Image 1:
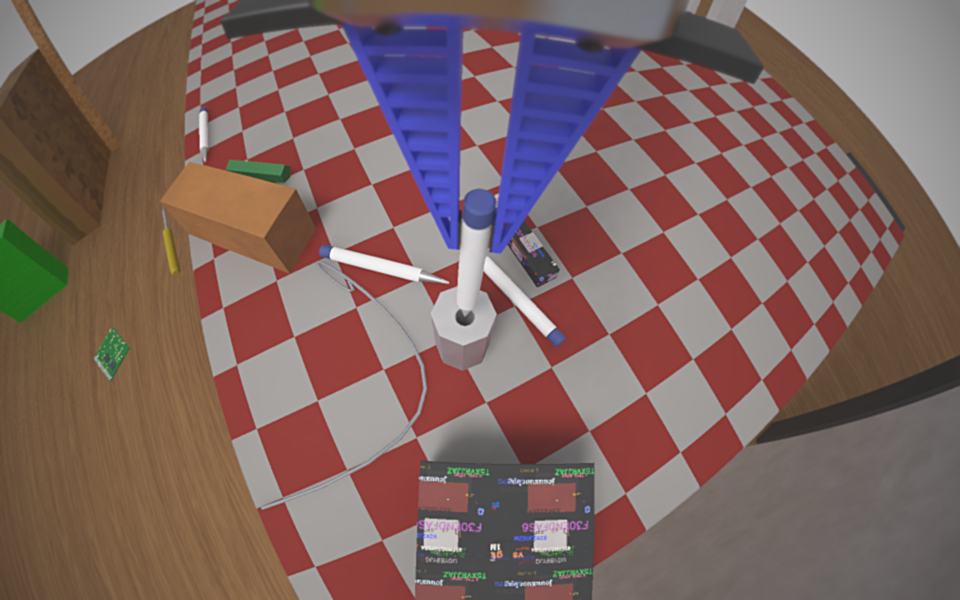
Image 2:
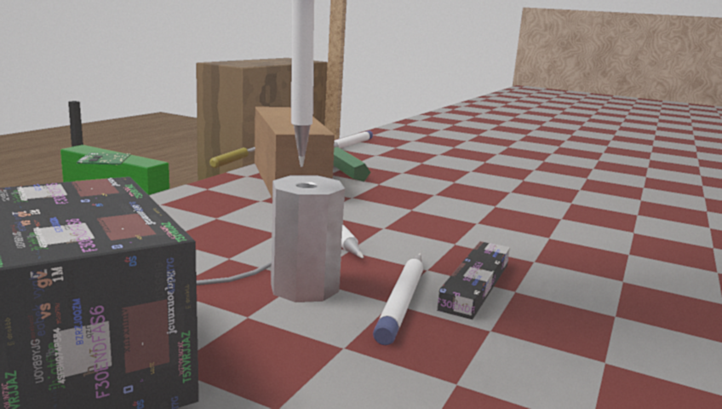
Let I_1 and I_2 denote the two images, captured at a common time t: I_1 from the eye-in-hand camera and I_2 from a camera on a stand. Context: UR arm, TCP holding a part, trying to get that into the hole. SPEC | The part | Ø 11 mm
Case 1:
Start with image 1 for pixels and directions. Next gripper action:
Tilt the part's back end 2 degrees away from the camera, pivoting on its lower end. Move the part 3.6 mm away from the camera. Then guide it straight in.
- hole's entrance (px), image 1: (464, 316)
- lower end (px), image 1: (465, 315)
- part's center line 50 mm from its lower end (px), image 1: (469, 280)
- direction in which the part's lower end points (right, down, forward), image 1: [-0.08, 0.37, 0.93]
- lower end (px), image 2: (301, 166)
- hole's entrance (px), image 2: (306, 185)
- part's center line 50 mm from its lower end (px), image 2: (302, 73)
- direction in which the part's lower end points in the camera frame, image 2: [-0.04, 0.94, 0.34]
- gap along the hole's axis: 11.1 mm
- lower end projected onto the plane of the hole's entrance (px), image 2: (301, 186)
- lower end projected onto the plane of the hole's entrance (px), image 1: (464, 322)
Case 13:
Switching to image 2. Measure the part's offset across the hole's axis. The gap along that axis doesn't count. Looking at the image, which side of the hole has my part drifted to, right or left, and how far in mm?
Left, 3.1 mm
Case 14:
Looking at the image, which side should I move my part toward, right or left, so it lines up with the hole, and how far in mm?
Right, 3.1 mm
